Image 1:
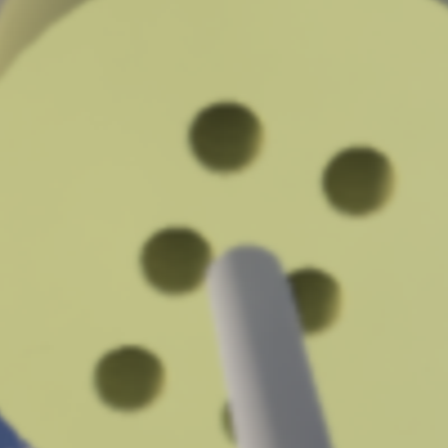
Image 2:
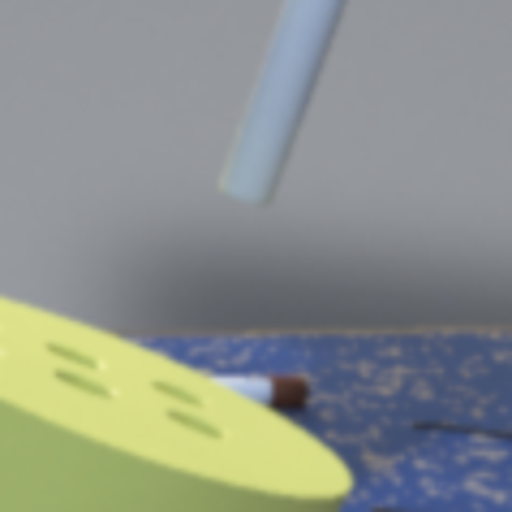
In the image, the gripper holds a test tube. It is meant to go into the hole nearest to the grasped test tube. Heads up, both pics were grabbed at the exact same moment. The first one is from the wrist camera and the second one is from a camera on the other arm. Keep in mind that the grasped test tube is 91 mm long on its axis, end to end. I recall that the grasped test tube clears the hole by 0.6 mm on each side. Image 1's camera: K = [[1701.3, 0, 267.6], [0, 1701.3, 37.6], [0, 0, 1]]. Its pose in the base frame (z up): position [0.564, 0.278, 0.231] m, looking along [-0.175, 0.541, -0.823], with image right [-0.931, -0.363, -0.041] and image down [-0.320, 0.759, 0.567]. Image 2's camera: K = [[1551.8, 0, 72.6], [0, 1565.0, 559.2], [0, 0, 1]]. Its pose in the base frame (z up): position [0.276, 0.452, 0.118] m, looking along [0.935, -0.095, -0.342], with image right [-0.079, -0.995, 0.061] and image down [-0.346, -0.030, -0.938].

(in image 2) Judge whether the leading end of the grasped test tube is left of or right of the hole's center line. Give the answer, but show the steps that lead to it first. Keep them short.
Leading end at [243, 197], hole at [180, 394]
Gap along the axis ≈ 33.2 mm
Pushed straight in, it lands at [165, 390]
Its miss has a component of 15.2 px left
Scale that way ≈ 6.04 px/mm
Offset = 15.2 / 6.04 = 2.5 mm
Answer: Left
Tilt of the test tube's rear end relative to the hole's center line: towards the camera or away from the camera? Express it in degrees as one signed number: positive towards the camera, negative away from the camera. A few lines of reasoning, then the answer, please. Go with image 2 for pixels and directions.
If it were straight, the test tube would be seen about 87° from end-on
It's seen about 81° from end-on
Its rear end leans 87 - 81 = 6° towards the camera, so its leading end points away from the camera
Answer: 6
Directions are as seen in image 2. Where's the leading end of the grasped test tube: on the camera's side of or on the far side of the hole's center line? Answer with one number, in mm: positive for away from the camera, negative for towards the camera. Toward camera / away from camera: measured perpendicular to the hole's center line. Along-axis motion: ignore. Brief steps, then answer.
Image 2: leading end at [243, 197], hole at [180, 394]
Image 1: leading end at [245, 274], hole at [226, 137]
Let g be the gap along the axis, d the offset away from image 2's camera, and s the offset to the right in image 2
s ≈ -2.5 mm
In image 2 it looks 32.2 mm out along the axis: 0.98 g + 0.18 d = 32.2
In image 1 it looks 0.2 mm across the axis (right is positive): -0.76 d + 0.64 s = 0.2
Solving: g = 33.3 mm, d = -2.4 mm
Answer: -2.4
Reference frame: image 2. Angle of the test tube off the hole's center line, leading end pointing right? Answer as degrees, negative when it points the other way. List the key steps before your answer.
Leading end at [243, 197]
30 mm back along its center line: [313, 6]
If it were straight, that would be at [319, 8]
The difference has a component of 6.5 px left
At about 6.58 px/mm, that's 6.5 / 6.58 = 1.0 mm
Its rear end leans asin(1.0 / 30) = 2° that way, so its leading end points right
Answer: 2
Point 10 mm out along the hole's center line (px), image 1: [230, 167]
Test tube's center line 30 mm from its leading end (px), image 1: [283, 436]
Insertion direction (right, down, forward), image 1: [-0.07, -0.31, 0.95]
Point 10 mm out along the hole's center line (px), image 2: [203, 338]
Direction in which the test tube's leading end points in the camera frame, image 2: [-0.31, 0.87, 0.39]
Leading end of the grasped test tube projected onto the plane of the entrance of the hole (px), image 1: [230, 161]
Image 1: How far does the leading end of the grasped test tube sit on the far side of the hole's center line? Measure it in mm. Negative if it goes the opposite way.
3.4
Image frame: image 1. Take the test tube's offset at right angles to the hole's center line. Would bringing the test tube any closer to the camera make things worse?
No
